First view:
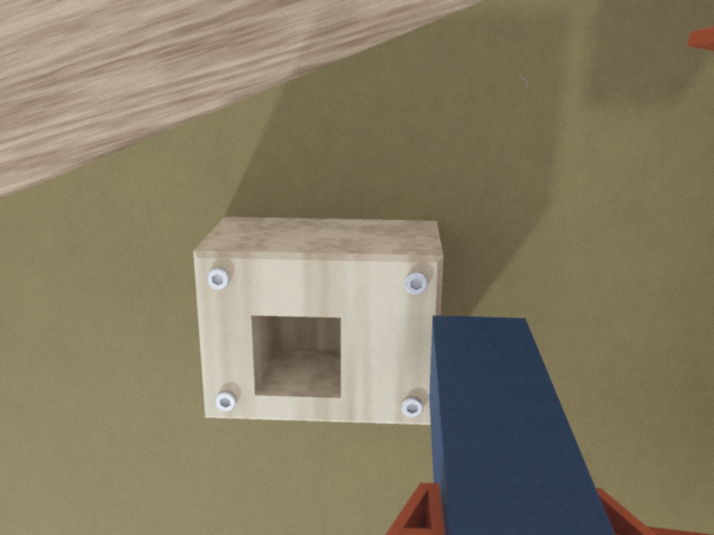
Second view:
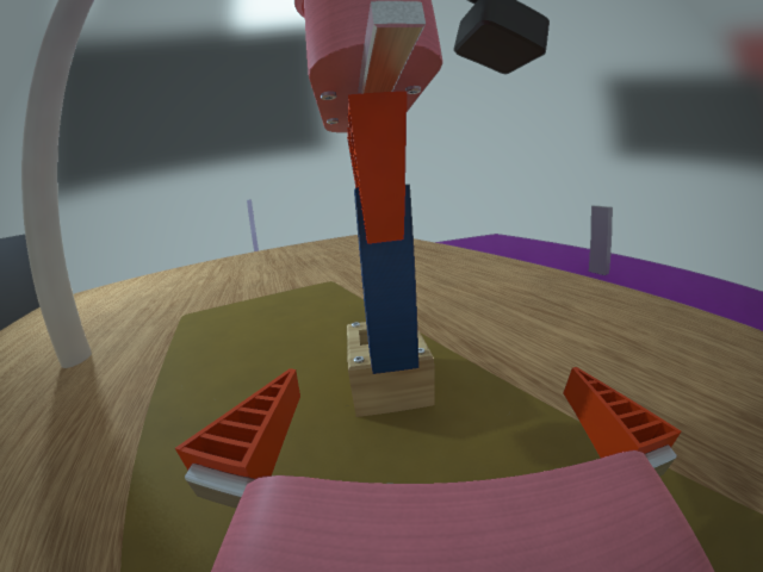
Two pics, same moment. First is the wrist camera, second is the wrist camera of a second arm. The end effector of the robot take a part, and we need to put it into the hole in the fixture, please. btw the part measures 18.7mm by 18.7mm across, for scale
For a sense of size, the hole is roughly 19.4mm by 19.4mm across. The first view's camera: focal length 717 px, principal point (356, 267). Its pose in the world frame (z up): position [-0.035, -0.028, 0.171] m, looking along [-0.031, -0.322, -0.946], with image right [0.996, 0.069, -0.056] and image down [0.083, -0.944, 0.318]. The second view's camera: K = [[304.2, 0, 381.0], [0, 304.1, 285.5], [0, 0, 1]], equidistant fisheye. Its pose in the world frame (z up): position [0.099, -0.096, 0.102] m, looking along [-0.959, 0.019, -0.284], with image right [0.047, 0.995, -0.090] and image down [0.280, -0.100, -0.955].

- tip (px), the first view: (476, 358)
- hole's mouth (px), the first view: (296, 357)
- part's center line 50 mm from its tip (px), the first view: (507, 509)
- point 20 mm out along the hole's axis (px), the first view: (282, 402)
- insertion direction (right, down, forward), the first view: [0.06, -0.32, 0.95]
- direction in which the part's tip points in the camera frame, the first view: [0.07, -0.30, 0.95]
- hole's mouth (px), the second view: (376, 335)
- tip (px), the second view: (392, 360)
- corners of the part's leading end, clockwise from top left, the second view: (369, 352), (410, 347), (419, 368), (372, 374)
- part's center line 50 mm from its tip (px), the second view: (384, 242)
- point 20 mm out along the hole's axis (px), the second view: (373, 300)
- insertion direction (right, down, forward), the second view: [0.09, 0.95, 0.28]
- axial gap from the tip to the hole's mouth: 5.6 mm
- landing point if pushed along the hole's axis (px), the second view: (393, 371)
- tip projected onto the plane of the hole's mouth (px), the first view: (473, 347)

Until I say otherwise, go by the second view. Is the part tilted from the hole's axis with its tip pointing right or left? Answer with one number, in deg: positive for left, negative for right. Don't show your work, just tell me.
1

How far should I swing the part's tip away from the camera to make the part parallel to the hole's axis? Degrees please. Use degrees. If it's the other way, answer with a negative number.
1

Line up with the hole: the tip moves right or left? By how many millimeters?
left, 6.4 mm

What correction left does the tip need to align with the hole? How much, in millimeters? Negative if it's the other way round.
6.4

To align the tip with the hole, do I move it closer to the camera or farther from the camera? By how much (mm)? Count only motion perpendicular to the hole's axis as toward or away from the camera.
farther, 37.9 mm

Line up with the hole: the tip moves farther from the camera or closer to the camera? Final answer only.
farther

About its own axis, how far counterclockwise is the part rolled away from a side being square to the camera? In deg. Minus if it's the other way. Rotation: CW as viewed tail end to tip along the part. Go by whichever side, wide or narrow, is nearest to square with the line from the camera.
6

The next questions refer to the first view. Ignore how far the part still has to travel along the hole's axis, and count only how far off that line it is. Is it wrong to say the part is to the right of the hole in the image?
No

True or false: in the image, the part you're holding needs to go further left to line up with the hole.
True
